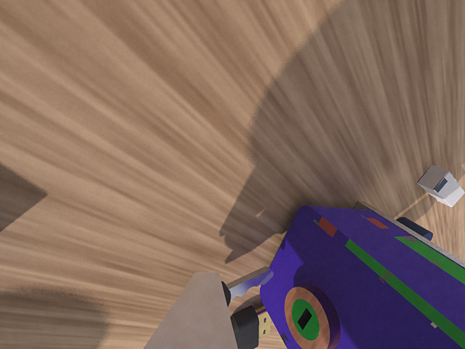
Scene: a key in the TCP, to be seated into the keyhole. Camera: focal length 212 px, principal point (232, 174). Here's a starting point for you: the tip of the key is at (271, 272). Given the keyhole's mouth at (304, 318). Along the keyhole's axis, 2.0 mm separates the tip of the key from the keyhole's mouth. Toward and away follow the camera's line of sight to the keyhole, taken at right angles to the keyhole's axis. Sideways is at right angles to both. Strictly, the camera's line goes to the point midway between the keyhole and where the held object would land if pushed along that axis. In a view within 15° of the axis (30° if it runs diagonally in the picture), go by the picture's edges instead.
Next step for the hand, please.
Tilt the key's tail end 13.5° up in the image and 11.2° closer to the camera, pivoting on its tip. Turn it 6.7° clockwise, as seen from its tail end. Shift the key 20.0 mm down in the image and 11.2 mm closer to the camera. Then slide it straight in.
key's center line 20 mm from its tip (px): (236, 289)
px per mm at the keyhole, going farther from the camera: 1.7
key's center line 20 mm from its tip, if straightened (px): (236, 276)
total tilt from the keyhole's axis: 17.5°
